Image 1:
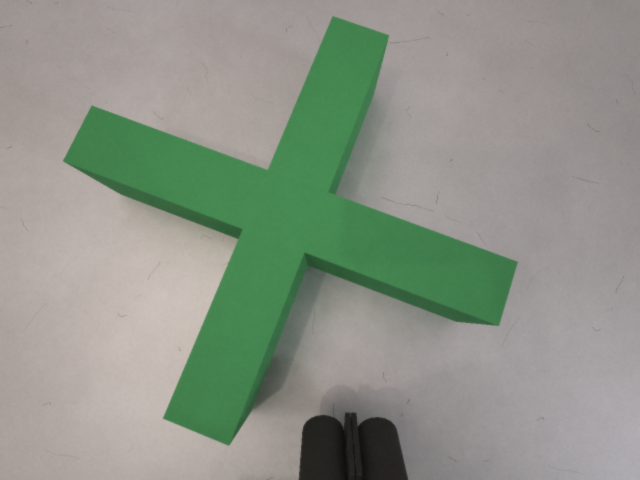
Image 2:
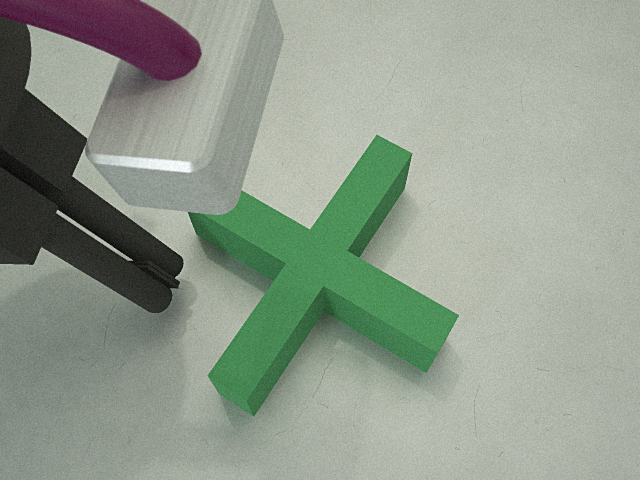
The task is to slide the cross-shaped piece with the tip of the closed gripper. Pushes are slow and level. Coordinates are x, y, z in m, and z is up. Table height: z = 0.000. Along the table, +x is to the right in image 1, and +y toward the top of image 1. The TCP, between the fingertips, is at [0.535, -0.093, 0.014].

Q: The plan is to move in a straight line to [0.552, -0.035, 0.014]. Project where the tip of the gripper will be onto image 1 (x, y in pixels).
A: [400, 232]

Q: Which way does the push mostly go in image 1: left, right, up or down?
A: up

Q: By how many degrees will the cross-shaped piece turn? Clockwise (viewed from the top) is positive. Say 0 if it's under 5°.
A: -21
